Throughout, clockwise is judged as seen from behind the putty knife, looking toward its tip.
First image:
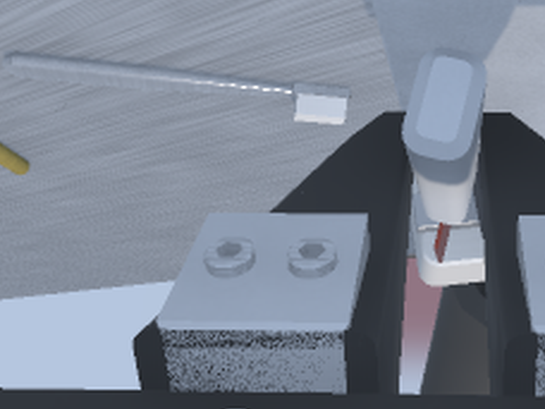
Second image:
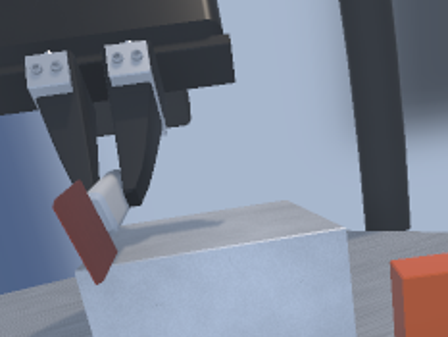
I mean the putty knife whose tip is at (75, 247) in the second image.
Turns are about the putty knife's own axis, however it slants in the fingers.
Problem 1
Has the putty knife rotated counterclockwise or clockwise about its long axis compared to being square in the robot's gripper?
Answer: clockwise
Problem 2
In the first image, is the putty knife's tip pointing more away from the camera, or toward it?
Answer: away
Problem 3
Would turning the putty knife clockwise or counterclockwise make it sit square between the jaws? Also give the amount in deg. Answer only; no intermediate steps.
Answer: 14 degrees counterclockwise
